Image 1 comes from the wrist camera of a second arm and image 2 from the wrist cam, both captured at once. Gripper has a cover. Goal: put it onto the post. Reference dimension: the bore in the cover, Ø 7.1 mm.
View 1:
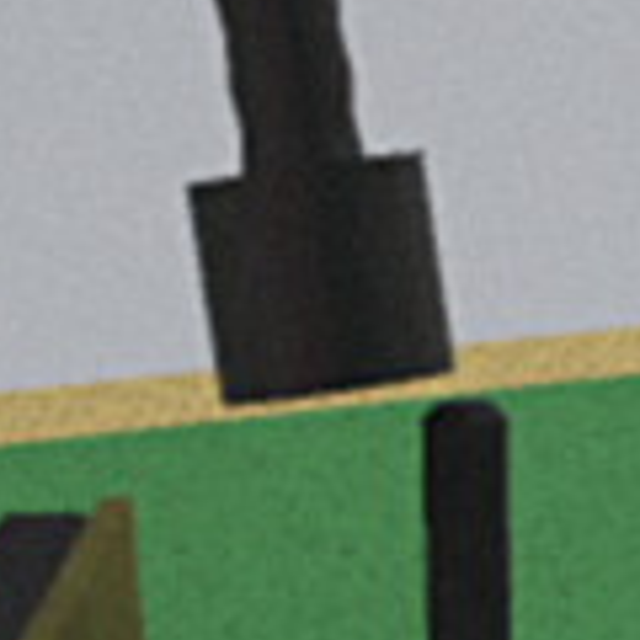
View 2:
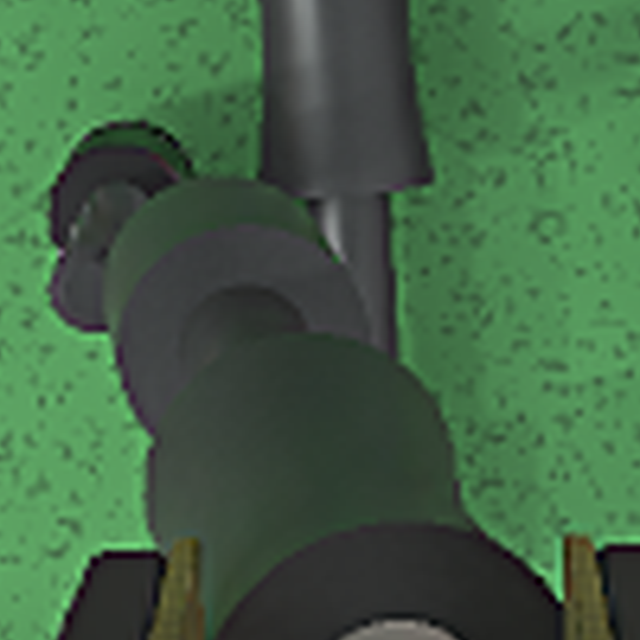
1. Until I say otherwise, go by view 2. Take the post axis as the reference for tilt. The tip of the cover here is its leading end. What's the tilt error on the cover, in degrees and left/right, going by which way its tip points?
6° left

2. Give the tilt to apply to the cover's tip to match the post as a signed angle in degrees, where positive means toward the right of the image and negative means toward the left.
+6°

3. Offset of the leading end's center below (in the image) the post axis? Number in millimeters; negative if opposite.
0

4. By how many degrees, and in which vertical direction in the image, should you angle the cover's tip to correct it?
7° down
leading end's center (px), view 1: [339, 389]
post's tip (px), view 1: [463, 401]
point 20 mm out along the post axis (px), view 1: [457, 137]
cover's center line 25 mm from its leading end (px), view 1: [286, 55]
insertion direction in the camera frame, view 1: [0.01, 0.98, 0.21]
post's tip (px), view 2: [92, 291]
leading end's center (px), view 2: [219, 291]
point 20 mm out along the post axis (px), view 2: [79, 328]
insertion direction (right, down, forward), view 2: [-0.06, -0.25, 0.97]
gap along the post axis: 2 mm
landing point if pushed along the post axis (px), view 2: [219, 289]
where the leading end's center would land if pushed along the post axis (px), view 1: [340, 409]
